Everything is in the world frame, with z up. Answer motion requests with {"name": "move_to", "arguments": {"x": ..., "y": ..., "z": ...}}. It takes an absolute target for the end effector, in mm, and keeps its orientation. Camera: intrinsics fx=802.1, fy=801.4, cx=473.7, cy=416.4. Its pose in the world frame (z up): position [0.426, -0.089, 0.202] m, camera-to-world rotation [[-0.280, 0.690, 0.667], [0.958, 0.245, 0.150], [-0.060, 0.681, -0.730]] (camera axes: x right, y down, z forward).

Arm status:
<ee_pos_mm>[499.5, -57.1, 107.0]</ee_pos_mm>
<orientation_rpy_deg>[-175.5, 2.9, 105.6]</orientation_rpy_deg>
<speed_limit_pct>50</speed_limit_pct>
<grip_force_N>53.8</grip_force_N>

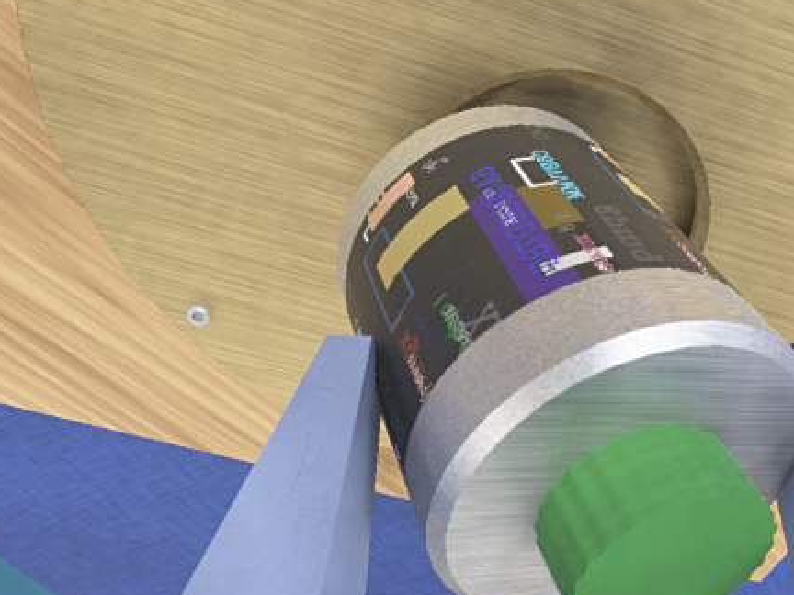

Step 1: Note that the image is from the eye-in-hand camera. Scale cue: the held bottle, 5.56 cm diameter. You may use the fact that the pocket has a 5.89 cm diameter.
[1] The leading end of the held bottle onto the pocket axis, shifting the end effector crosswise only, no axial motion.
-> {"name": "move_to", "arguments": {"x": 497.3, "y": -44.5, "z": 107.0}}

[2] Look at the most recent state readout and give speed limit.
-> 50%
